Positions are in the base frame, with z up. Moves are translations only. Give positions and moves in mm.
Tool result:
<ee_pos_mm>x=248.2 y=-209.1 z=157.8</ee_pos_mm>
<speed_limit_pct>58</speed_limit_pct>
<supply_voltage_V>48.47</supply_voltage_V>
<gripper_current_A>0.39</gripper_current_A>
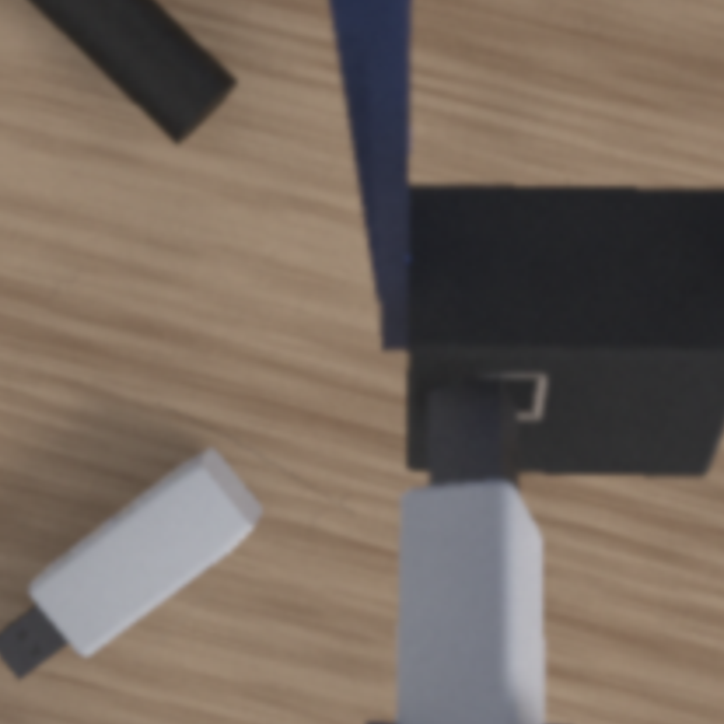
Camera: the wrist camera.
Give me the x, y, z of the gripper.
x=248.2 y=-209.1 z=157.8
